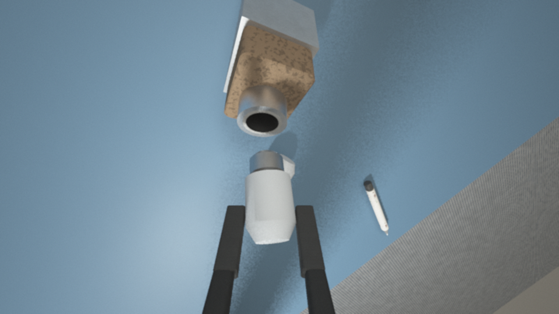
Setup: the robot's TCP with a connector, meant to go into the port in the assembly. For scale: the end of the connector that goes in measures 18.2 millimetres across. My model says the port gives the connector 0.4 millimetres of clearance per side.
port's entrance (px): (262, 123)
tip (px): (265, 155)
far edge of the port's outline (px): (262, 132)
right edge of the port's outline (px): (278, 123)
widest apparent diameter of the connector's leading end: 23 px
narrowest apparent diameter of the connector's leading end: 11 px
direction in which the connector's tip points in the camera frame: [-0.10, -0.88, 0.47]
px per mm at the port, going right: 1.7
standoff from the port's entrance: 19.2 mm
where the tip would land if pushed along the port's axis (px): (266, 127)
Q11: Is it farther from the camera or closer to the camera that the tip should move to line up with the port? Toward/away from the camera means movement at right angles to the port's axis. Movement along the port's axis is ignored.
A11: closer
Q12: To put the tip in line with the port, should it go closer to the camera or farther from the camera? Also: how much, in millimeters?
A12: 3.7 mm closer
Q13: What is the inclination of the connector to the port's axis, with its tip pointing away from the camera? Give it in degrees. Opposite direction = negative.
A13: 1
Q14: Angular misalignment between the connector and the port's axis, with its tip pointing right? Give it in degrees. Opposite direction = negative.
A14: -5
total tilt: 5°
